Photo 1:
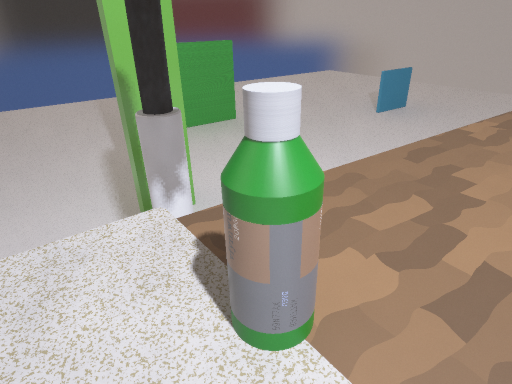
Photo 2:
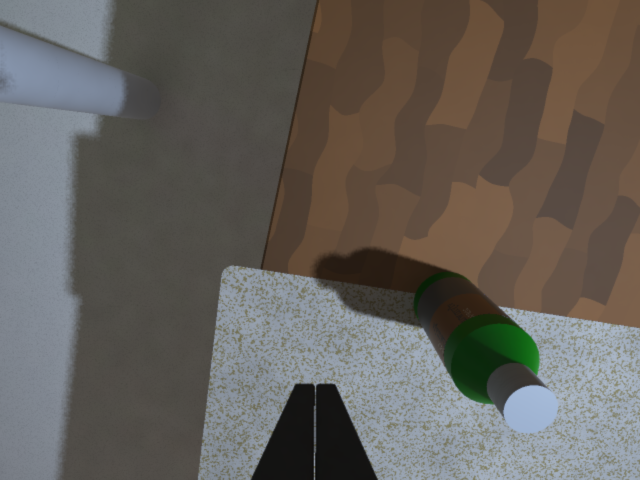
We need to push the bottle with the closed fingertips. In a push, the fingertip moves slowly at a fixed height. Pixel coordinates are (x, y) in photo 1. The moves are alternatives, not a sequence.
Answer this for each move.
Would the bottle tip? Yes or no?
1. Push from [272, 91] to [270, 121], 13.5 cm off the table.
Yes
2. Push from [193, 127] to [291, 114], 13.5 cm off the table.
Yes
